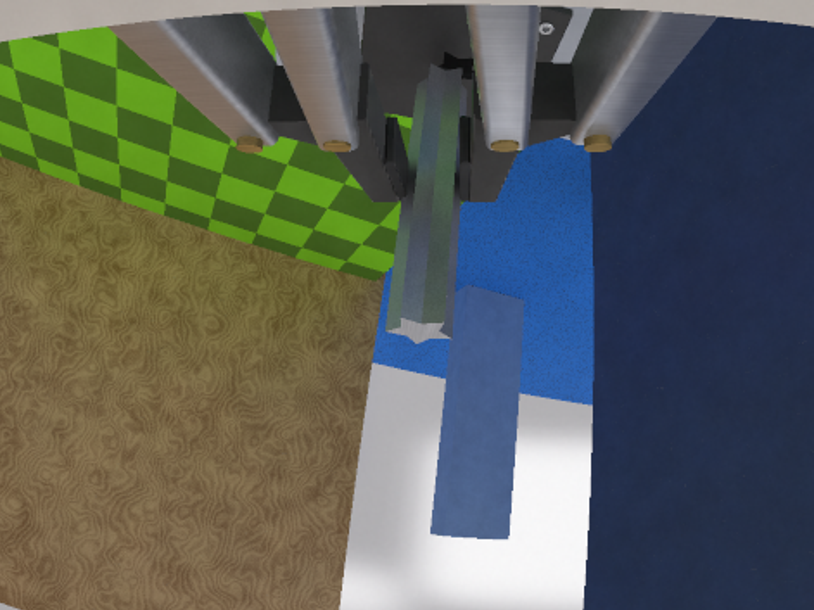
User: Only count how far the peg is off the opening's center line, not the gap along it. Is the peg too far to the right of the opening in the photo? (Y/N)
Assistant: N
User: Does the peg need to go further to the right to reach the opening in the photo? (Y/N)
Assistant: Y
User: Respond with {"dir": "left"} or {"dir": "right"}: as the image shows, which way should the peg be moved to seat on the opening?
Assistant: {"dir": "right"}
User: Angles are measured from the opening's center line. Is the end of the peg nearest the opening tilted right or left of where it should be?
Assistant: left
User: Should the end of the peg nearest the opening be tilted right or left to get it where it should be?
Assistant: right
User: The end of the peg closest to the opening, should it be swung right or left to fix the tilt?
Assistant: It should be swung right.
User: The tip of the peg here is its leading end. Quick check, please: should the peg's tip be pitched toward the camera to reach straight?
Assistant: Yes
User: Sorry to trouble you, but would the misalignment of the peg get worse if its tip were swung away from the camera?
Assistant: Yes
